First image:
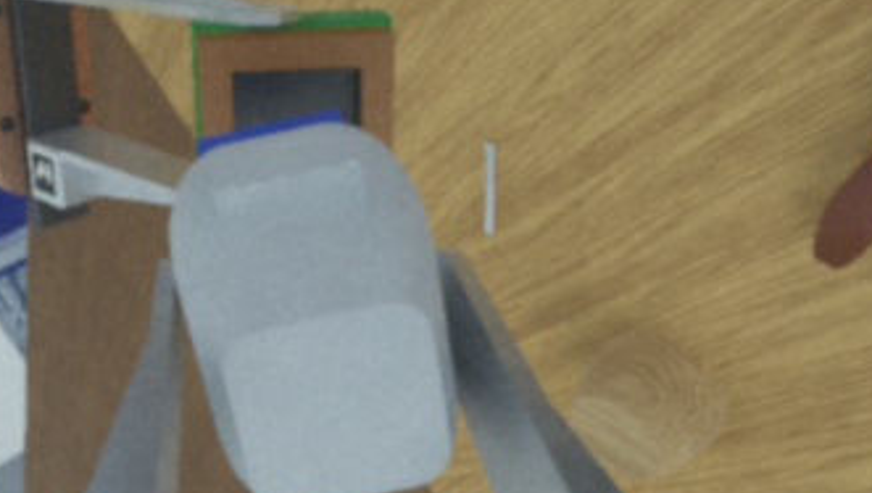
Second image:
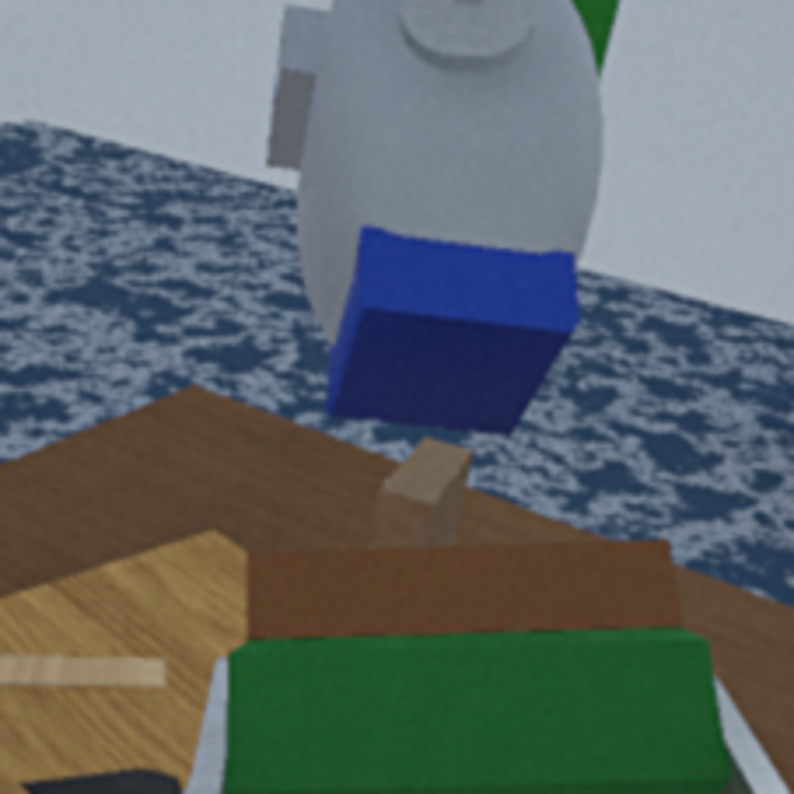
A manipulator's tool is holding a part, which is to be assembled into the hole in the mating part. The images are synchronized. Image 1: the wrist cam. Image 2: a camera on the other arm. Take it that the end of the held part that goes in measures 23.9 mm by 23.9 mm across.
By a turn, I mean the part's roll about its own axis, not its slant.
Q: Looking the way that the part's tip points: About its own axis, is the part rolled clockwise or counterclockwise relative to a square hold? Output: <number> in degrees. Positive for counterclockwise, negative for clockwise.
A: +10
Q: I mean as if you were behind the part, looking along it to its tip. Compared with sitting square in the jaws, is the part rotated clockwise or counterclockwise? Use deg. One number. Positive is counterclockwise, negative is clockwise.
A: +10
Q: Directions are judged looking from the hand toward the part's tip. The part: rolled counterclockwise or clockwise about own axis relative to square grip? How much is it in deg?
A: Counterclockwise, 10°
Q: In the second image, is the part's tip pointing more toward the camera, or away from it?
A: Toward
